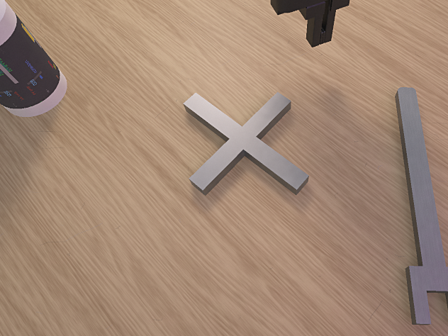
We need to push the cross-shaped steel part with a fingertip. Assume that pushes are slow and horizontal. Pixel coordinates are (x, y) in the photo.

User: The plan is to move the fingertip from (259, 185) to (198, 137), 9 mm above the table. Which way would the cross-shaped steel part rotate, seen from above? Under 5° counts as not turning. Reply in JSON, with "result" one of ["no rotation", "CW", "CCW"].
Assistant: {"result": "CW"}

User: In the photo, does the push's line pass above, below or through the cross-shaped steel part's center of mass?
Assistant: Below it

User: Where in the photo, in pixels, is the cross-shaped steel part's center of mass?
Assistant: (243, 141)

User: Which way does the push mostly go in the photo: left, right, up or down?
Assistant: left
